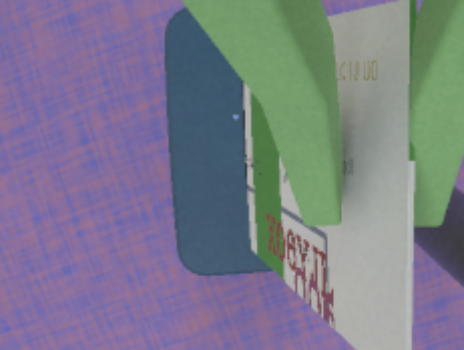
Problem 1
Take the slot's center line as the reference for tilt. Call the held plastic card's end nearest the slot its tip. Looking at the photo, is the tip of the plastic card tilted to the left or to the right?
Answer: To the left.
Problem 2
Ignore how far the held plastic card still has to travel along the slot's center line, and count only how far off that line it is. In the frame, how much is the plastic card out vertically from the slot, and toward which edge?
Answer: 1.2 mm, toward the bottom edge
